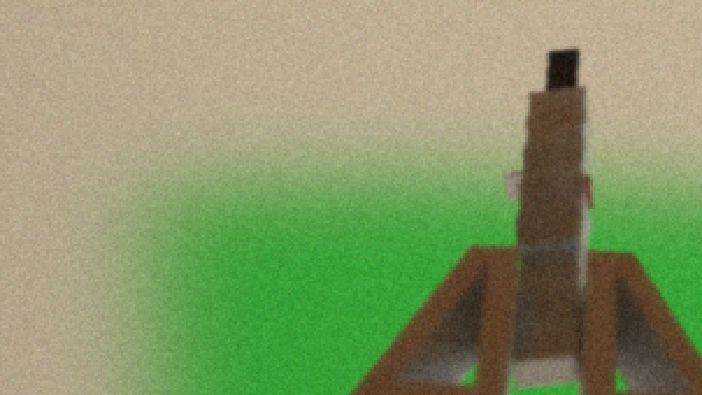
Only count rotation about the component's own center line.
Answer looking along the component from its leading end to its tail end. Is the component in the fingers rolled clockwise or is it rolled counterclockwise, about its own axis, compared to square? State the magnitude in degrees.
clockwise, 10.6°
